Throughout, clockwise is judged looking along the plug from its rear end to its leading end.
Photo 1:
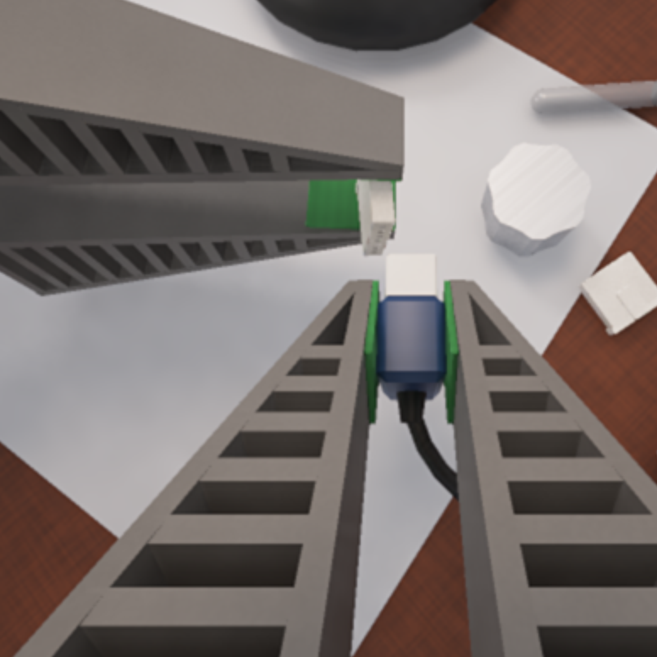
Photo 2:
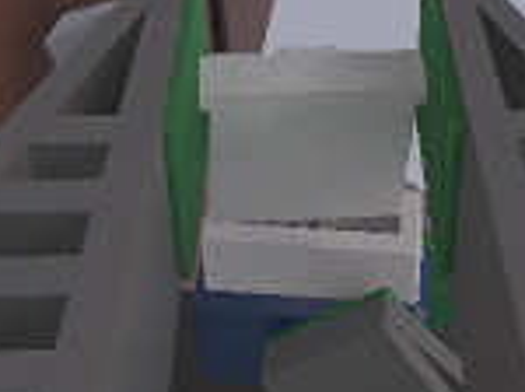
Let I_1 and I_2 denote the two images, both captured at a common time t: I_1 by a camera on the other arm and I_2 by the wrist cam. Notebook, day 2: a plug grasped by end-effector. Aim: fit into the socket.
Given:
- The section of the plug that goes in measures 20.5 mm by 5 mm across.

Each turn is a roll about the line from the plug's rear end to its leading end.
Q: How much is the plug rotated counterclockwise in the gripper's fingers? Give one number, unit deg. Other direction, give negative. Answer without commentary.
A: +5
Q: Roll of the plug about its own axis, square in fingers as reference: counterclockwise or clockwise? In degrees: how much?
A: counterclockwise, 5°
